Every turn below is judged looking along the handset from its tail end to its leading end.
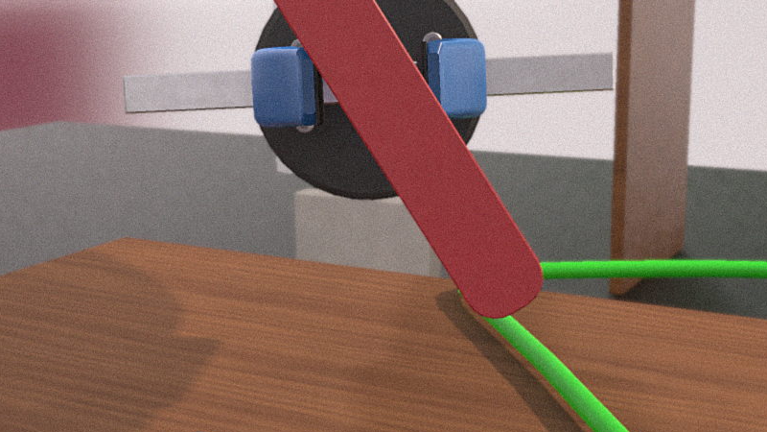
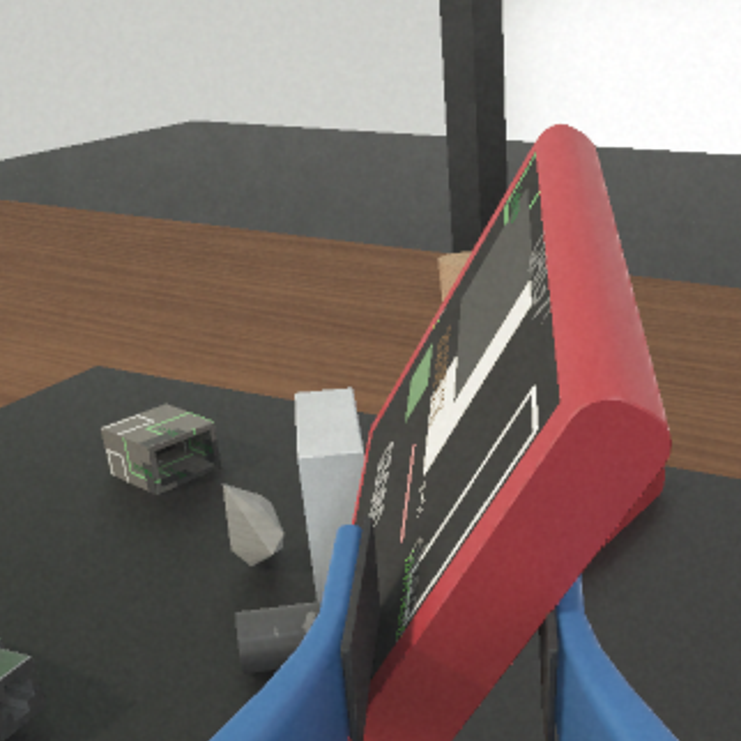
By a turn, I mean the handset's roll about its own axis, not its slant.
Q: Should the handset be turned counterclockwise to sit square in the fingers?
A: yes

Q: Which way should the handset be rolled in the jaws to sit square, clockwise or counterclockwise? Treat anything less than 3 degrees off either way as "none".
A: counterclockwise
